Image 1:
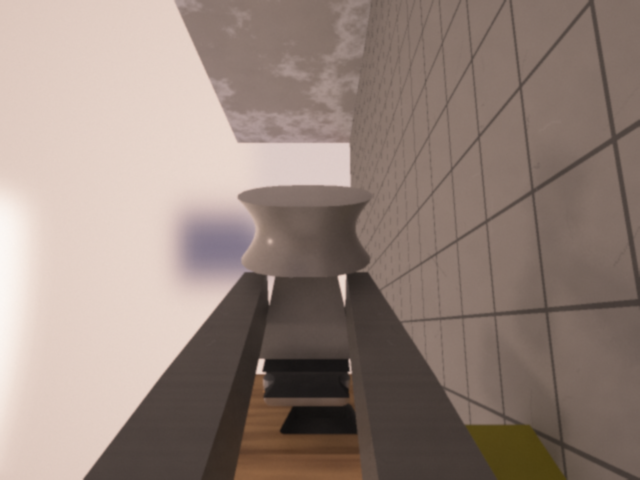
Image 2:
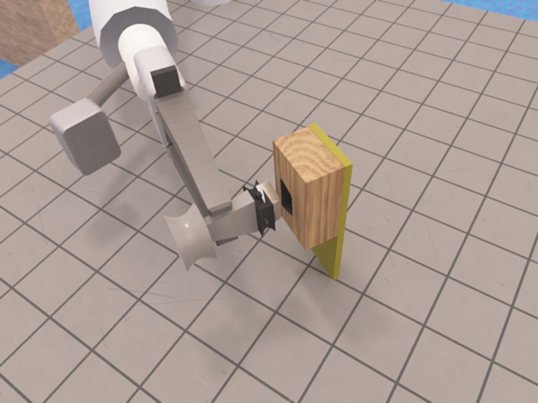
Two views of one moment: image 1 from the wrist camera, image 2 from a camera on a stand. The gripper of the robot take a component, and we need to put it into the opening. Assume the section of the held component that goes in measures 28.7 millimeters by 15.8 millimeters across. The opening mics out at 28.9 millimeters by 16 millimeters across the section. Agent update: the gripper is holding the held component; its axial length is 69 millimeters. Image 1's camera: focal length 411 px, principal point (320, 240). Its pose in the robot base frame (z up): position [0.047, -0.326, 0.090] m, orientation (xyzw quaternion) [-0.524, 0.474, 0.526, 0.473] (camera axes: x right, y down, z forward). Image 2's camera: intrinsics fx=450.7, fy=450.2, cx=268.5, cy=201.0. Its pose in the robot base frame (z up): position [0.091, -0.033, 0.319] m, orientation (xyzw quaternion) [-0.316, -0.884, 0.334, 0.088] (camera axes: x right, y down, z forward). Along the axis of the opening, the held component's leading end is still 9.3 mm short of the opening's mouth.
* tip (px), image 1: (307, 391)
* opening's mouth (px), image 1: (322, 417)
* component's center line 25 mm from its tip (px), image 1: (307, 327)
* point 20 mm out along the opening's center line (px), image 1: (322, 368)
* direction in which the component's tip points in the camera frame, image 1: [0.00, 0.96, 0.29]
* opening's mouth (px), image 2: (286, 199)
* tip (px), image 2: (275, 201)
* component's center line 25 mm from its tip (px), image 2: (240, 216)
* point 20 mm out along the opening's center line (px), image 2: (259, 210)
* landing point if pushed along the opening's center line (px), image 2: (287, 196)
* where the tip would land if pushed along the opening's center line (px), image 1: (308, 413)
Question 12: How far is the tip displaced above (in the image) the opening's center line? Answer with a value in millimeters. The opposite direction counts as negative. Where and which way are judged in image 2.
+1.5
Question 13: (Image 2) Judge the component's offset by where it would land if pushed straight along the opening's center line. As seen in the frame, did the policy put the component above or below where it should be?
Above
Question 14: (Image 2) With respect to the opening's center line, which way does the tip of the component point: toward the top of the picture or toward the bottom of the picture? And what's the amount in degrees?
0 degrees
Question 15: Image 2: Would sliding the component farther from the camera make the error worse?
No
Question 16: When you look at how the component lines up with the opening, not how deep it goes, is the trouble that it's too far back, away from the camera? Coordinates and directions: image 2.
No
